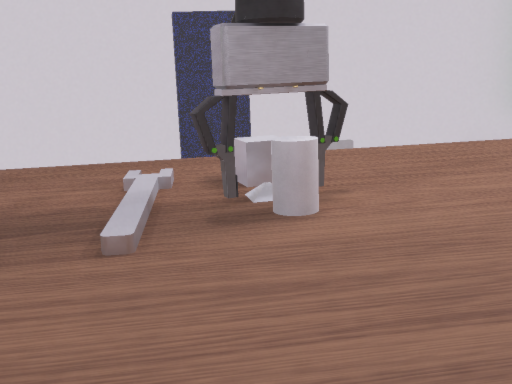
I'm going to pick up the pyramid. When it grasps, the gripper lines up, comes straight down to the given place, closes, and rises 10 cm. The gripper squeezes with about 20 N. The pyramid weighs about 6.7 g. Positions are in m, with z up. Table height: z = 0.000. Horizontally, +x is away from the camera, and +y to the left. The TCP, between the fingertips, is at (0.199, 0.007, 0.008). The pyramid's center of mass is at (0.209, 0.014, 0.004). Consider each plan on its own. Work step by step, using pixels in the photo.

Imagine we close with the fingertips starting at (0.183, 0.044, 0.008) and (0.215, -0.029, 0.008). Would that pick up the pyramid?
Open fingertips: (236, 195) and (312, 186)
Their height above the table: 0.008 m
Way in: clear.
The fingers overlap it by 0.004 m from their tips.
They meet a corner or a slope.
That's too steep for friction to hold.
Answer: No

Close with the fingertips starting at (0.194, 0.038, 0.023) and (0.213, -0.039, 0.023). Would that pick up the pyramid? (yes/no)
Open fingertips: (241, 177) and (322, 170)
Their height above the table: 0.023 m
Way in: clear.
Between the pads: nothing. They close 0.009 m short of it.
Answer: no

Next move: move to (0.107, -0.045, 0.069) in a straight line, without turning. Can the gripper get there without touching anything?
Path of the gripper's tip: (275, 190) to (346, 134)
Height above the table: 0.008 m to 0.069 m
Nothing is in the way.
Answer: Yes.

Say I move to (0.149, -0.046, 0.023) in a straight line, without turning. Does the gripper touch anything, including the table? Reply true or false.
Path of the gripper's tip: (275, 190) to (339, 182)
Height above the table: 0.008 m to 0.023 m
After 0.043 m, a finger hits the cylinder at (272, 169).
Answer: true
